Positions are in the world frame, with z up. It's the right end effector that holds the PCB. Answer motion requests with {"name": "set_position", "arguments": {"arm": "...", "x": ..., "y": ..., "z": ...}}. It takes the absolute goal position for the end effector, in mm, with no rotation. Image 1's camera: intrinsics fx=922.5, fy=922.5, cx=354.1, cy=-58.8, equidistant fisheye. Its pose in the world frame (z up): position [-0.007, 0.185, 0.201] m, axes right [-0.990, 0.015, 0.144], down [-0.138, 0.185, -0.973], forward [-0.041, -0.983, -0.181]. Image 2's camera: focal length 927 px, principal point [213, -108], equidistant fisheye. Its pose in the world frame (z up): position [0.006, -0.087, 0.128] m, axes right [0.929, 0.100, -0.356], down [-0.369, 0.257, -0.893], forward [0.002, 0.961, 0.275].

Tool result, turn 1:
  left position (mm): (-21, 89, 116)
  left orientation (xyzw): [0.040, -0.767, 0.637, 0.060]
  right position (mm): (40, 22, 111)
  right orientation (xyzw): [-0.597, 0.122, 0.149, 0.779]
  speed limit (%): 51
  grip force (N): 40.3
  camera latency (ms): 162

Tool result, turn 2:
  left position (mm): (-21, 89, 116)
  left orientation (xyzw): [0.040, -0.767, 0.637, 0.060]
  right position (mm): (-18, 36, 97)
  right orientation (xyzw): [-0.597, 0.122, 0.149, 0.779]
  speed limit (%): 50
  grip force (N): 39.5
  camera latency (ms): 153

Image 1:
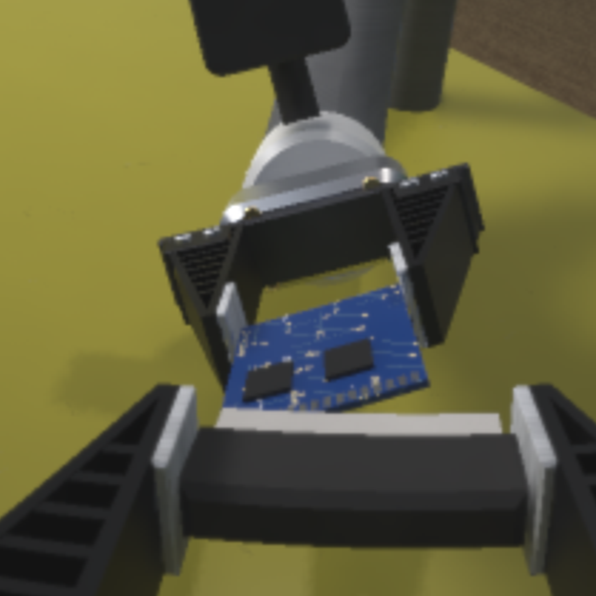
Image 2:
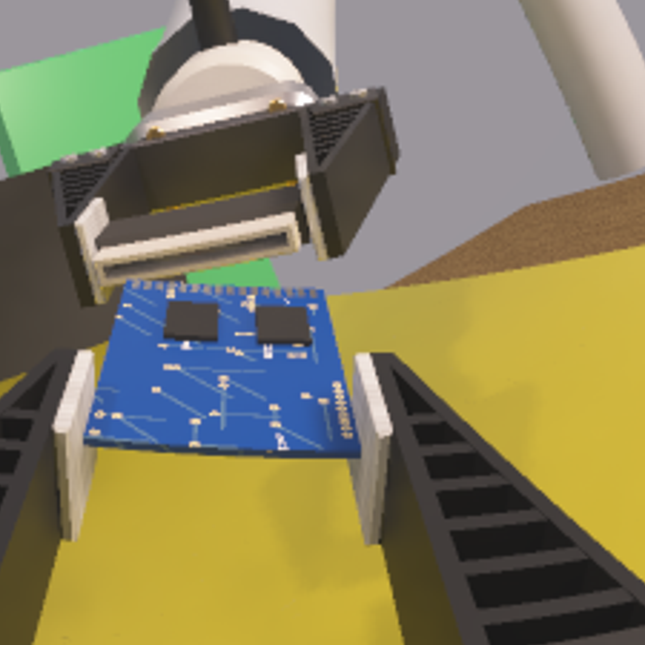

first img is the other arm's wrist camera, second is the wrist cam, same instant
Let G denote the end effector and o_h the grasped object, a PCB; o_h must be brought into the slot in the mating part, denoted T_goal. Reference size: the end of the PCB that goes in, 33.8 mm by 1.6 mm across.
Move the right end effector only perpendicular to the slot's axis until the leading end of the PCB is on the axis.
{"name": "set_position", "arguments": {"arm": "right", "x": -24, "y": 36, "z": 101}}
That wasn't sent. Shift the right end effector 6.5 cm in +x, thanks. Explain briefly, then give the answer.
Now at (-18, 36, 97)
Move by (65, 0, 0)
x: -18 + 65 = 47
y: 36 + 0 = 36
z: 97 + 0 = 97
=> {"name": "set_position", "arguments": {"arm": "right", "x": 47, "y": 36, "z": 97}}
